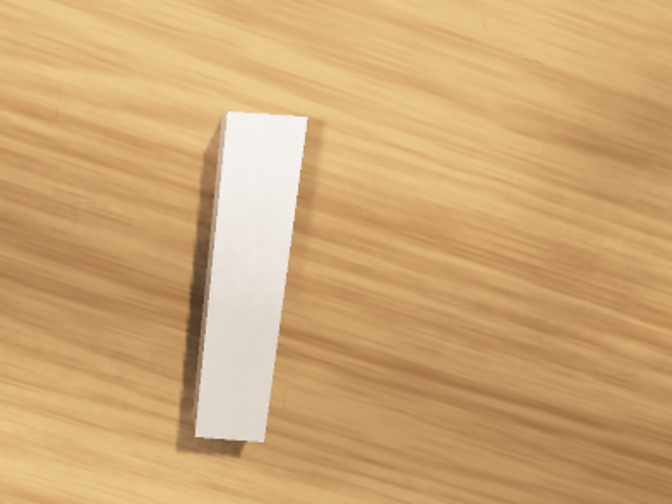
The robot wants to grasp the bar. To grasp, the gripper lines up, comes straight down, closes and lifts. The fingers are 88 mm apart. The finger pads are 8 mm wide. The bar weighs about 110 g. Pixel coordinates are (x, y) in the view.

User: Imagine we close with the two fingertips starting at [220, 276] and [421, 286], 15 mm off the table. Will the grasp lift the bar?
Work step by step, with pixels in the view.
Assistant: Way in: a finger hits the bar at [223, 271].
Answer: No.
